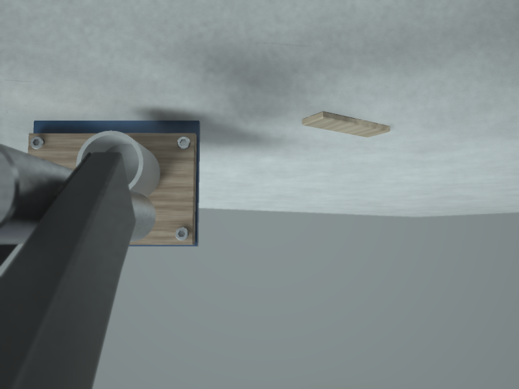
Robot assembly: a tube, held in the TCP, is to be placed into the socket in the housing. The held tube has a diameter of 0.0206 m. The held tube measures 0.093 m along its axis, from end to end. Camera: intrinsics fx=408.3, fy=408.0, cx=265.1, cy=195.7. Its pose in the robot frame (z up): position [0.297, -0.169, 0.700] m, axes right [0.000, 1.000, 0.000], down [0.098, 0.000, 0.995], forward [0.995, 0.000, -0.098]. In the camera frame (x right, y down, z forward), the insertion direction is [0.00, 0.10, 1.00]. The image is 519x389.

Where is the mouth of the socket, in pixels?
(109, 163)

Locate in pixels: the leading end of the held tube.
(130, 216)

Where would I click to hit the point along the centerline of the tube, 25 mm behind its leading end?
(106, 212)

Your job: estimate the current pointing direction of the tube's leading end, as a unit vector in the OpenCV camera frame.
[0.01, 0.10, 0.99]

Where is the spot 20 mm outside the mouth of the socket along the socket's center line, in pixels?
(90, 154)

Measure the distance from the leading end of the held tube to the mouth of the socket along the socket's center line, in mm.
11.8

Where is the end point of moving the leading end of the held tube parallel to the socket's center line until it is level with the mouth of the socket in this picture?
(139, 217)

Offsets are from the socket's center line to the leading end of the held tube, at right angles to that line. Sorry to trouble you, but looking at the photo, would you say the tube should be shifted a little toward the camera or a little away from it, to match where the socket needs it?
away

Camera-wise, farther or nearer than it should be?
Nearer

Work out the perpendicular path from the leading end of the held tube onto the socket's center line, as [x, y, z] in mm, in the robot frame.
[0.0, -14.1, -24.3]

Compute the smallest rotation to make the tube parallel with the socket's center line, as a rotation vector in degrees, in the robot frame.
[0, 0, -1]

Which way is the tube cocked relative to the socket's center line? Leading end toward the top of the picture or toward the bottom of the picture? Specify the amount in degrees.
0 deg

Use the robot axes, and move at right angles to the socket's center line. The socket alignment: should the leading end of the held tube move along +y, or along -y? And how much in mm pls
14.1 mm -y

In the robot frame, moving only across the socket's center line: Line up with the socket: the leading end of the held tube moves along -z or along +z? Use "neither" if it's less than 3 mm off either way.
-z

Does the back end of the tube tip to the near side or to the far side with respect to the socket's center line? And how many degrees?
1 deg to the far side
